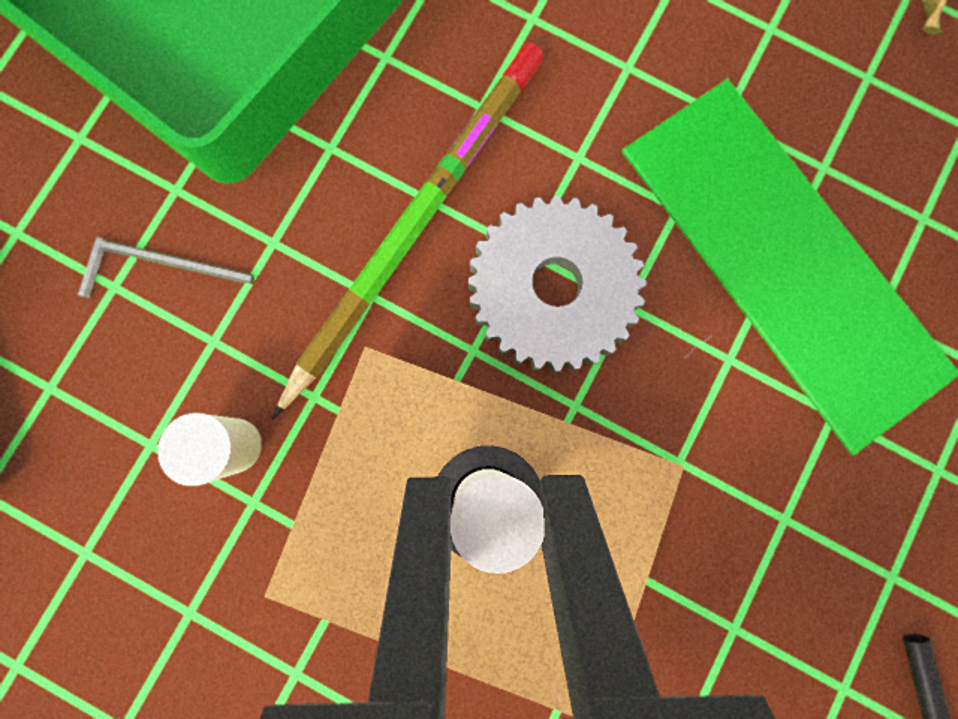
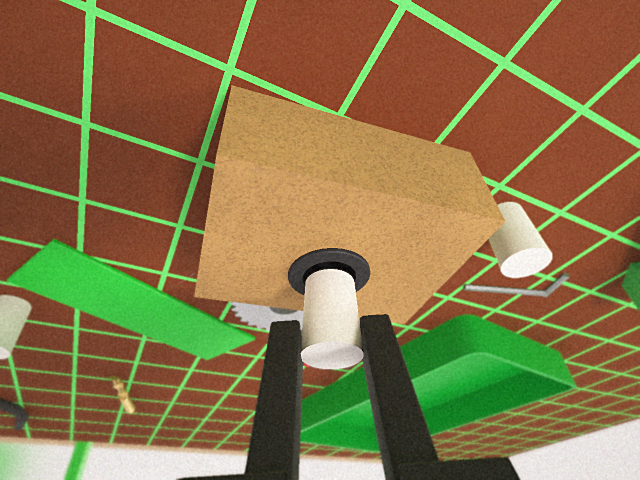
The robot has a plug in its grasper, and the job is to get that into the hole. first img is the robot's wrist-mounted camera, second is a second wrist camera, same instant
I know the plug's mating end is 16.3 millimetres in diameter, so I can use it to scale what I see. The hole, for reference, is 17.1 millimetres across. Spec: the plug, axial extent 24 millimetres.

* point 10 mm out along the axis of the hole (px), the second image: (331, 305)
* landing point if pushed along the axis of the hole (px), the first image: (487, 503)
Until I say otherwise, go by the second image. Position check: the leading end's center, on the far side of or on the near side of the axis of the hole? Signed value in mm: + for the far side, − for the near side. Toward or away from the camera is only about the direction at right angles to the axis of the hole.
0.3
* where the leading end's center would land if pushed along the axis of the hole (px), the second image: (329, 278)
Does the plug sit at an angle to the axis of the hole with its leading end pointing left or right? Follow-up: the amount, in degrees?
right, 2°
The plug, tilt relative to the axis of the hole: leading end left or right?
right
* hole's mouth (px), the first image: (487, 504)
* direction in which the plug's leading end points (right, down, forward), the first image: [-0.06, 0.11, 0.99]
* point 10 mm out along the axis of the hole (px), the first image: (489, 511)
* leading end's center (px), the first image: (488, 504)
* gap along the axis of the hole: 2.0 mm
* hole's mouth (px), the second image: (329, 278)
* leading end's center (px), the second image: (329, 283)
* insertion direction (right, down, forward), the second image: [-0.05, -0.75, 0.66]
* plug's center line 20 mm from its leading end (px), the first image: (496, 520)
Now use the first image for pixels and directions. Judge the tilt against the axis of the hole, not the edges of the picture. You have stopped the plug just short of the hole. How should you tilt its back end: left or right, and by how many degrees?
Left, 2°
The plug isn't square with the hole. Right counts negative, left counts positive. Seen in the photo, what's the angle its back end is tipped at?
-2°
